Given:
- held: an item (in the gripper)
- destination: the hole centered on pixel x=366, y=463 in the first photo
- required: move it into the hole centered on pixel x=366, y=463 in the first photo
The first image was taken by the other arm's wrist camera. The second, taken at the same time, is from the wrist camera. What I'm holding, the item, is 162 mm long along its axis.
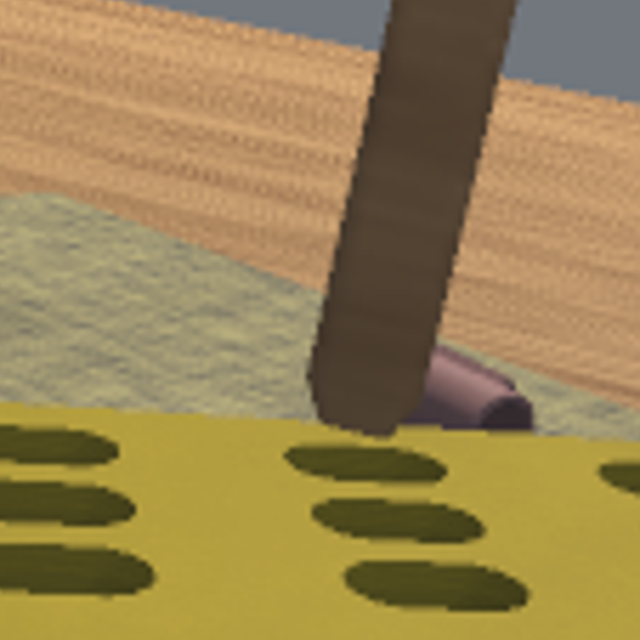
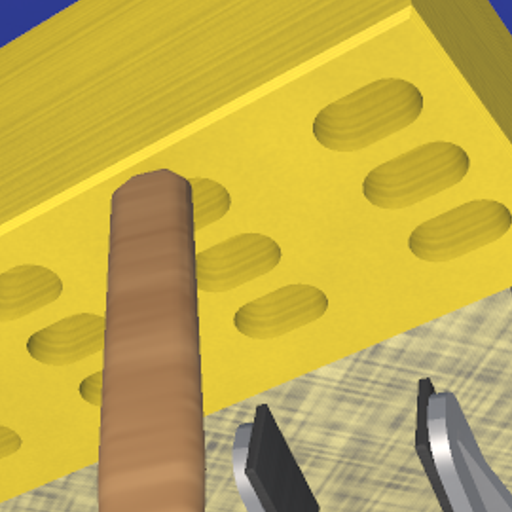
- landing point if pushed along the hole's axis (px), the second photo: (151, 178)
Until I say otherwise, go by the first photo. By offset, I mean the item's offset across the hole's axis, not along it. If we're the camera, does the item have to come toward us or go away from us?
toward us
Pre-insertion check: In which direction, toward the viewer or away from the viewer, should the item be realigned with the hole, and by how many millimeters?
Toward the viewer, 7.6 mm
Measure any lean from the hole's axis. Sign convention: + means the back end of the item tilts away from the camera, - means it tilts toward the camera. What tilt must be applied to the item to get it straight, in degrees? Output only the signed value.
-11
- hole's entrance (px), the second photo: (180, 210)
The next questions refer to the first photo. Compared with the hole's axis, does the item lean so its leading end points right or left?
left
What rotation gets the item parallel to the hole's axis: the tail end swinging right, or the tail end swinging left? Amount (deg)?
5° left
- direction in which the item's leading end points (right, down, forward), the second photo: [0.00, -0.52, 0.85]
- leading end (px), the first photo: (354, 430)
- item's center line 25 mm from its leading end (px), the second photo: (151, 281)
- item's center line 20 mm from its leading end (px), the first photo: (400, 233)
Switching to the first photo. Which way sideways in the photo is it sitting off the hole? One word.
left
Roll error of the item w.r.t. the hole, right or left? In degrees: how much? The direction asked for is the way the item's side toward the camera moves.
21° left
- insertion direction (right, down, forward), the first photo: [-0.13, 0.92, 0.38]
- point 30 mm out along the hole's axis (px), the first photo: (412, 157)
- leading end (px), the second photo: (151, 181)
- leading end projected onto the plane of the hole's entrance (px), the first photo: (353, 435)
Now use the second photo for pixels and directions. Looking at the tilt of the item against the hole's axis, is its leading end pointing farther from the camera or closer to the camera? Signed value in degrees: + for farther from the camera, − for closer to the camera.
12
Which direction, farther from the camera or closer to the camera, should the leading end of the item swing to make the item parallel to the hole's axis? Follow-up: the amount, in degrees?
12° closer
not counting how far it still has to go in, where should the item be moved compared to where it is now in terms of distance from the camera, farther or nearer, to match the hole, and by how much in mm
farther, 6.6 mm
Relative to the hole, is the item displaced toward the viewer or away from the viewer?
Toward the viewer
